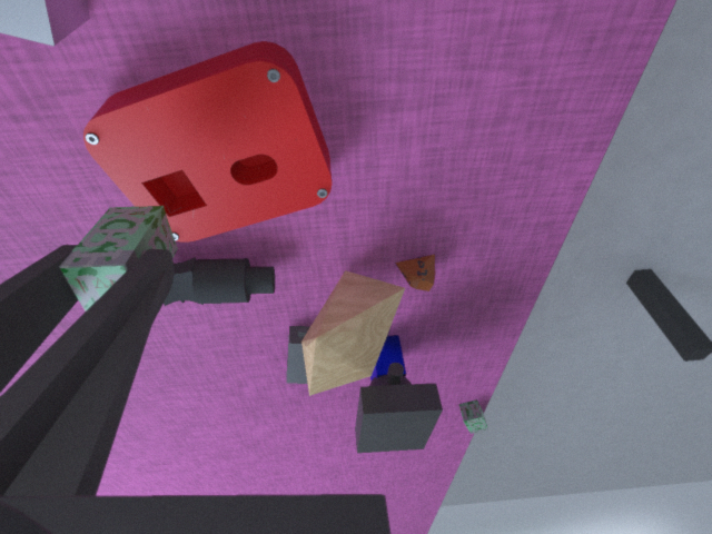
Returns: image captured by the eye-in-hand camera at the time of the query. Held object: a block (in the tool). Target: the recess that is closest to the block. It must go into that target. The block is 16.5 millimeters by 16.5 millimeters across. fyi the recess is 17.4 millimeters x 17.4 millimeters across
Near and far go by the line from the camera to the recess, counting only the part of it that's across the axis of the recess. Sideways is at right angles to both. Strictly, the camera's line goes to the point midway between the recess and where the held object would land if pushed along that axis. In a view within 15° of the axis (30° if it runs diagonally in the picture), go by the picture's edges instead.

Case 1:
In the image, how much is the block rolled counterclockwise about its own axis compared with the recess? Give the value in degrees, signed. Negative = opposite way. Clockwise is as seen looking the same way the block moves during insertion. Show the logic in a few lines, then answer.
Across its leading end, its midline runs from [120, 229] to [171, 227]
Matched to the recess, that would run from [123, 235] to [168, 221]
So it's rolled about 16° clockwise
Final answer: -16
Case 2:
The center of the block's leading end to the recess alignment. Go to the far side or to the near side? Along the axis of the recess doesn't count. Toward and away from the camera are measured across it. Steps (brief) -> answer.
Leading end at [145, 228], recess at [175, 194]
Gap along the axis ≈ 27.2 mm
Pushed straight in, it lands at [165, 181]
Its miss has a component of 8.3 px to the near side
Scale that way ≈ 2.06 px/mm
Offset = 8.3 / 2.06 = 4.0 mm
Final answer: far side
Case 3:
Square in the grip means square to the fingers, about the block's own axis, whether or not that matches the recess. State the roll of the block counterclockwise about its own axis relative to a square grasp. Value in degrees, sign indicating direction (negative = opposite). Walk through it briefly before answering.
Across its leading end, its midline runs from [120, 229] to [171, 227]
Square in the fingers, that would run from [119, 226] to [171, 229]
So it's rolled about 6° counterclockwise
Final answer: 6
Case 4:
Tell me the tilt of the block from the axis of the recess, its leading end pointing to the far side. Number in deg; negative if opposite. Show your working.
Leading end at [145, 228]
30 mm back along its center line: [106, 287]
If it were straight, that would be at [115, 298]
The difference has a component of 7.1 px to the near side
At about 2.24 px/mm, that's 7.1 / 2.24 = 3.2 mm
Its rear end leans asin(3.2 / 30) = 6° that way, so its leading end points to the far side
Final answer: 6
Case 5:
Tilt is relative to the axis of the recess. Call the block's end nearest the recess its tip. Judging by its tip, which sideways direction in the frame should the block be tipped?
Left
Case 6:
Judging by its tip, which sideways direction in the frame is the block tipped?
Right
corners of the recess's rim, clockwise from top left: [141, 182], [182, 169], [207, 205], [169, 217]
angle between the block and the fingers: 9°
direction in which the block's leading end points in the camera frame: [-0.05, -0.62, 0.78]
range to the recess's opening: 17.1 cm
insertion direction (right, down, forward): [-0.07, -0.73, 0.68]
